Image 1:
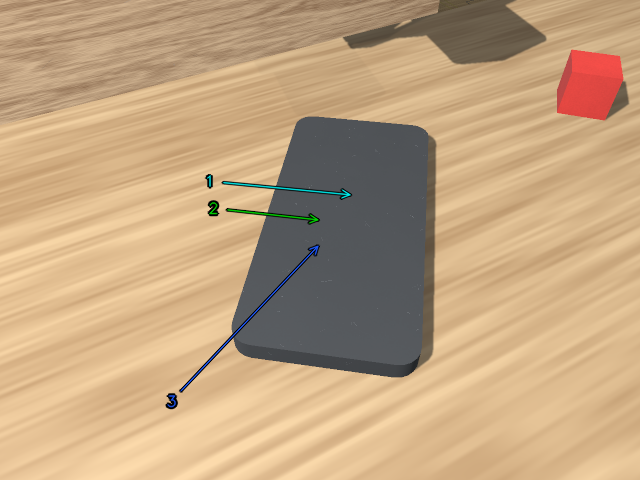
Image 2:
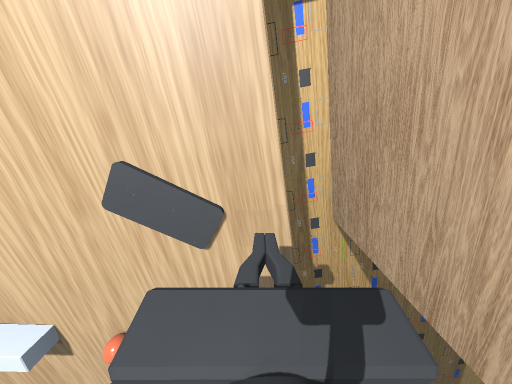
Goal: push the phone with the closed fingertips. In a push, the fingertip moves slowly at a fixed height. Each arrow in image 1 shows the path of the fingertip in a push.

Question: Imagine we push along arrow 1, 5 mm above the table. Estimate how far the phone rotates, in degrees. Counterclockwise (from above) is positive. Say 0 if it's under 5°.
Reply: -26
